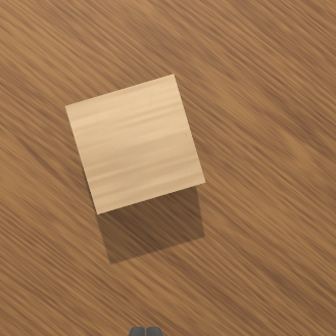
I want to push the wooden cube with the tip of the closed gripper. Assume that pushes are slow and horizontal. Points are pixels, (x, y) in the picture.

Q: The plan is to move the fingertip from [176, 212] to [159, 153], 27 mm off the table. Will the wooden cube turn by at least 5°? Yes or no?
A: Yes
